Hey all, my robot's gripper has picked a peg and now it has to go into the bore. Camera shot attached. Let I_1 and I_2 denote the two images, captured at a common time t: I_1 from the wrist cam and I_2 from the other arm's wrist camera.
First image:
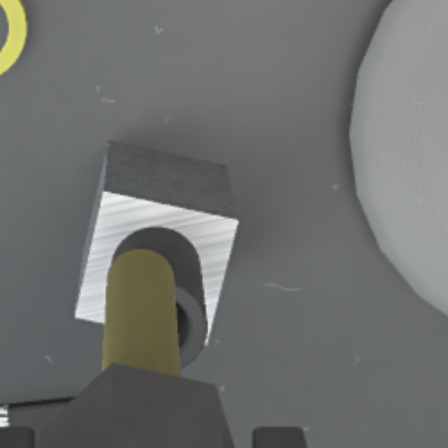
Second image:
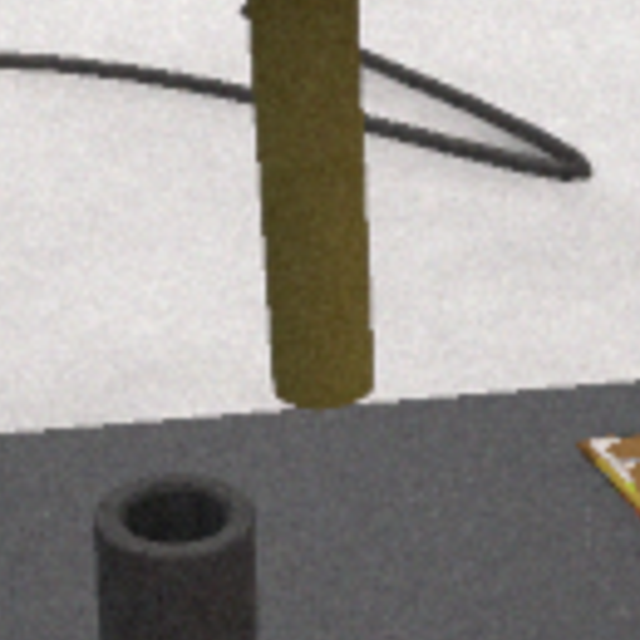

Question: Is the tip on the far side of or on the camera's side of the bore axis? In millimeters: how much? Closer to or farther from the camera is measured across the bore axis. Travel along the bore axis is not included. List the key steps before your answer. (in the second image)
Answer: The second image: tip at (323, 385), bore at (174, 512)
The first image: tip at (140, 280), bore at (157, 329)
Let g be the gap along the axis, d the offset away from the second image's camera, and s the offset to the right in the second image
s ≈ 17.2 mm
In the second image it looks 13.7 mm out along the axis: 0.86 g + 0.52 d - 0.02 s = 13.7
In the first image it looks -2.7 mm across the axis (right is positive): -0.98 d - 0.18 s = -2.7
Solving: g = 16.6 mm, d = -0.4 mm
So: Camera's side, 0.4 mm

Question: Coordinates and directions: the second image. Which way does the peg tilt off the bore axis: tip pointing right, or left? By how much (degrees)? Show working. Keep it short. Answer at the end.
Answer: Tip at (323, 385)
30 mm back along its center line: (309, 136)
If it were straight, that would be at (325, 136)
The difference has a component of 15.6 px left
At about 9.39 px/mm, that's 15.6 / 9.39 = 1.7 mm
Its rear end leans asin(1.7 / 30) = 3° that way, so its tip points right
So: Right, 3°
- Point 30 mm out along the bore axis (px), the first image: (159, 408)
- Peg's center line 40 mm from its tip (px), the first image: (141, 408)
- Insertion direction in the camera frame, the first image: [0.00, -0.22, 0.98]
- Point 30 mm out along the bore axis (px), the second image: (168, 279)
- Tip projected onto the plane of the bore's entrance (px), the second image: (322, 513)
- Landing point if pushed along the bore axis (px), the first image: (140, 244)

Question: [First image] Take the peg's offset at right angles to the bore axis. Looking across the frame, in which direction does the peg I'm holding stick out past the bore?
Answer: To the left.

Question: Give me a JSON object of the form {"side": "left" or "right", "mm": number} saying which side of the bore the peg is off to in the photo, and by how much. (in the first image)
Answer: {"side": "left", "mm": 3.0}

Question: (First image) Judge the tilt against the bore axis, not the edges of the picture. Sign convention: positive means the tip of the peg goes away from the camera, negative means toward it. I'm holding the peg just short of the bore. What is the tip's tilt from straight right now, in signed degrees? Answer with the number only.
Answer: -3

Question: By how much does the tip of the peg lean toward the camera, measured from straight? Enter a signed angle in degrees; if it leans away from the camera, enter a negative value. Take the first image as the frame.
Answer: 3°
